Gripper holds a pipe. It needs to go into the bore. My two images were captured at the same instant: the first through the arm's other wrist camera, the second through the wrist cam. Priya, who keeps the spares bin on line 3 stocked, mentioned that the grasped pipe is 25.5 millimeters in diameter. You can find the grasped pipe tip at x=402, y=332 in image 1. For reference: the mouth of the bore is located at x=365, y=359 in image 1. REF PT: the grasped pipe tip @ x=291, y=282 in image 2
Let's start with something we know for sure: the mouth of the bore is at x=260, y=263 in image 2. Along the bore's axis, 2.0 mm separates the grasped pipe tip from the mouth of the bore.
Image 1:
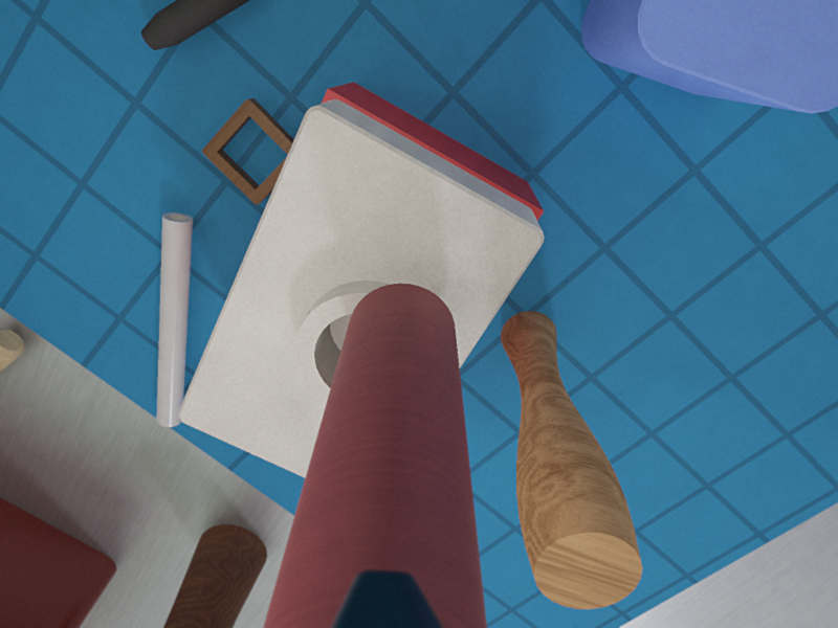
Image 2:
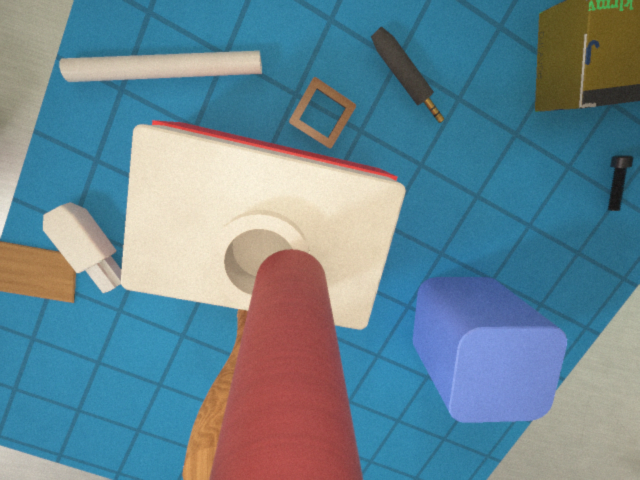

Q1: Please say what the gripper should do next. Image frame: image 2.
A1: Swing the pipe's back end 3° nearer to the camera, pivoting on its leading end. Move the pipe 1.20 cm to the left and 0.46 cm nearer to the camera. Then guide it straight in.
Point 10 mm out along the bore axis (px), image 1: x=359, y=380
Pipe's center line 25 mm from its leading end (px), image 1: x=397, y=389
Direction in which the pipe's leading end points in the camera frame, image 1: [0.01, -0.42, 0.91]
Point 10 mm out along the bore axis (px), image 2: x=257, y=273
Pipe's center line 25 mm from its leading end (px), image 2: x=290, y=317
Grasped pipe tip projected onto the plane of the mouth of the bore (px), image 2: x=291, y=279
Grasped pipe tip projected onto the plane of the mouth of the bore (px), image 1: x=402, y=329
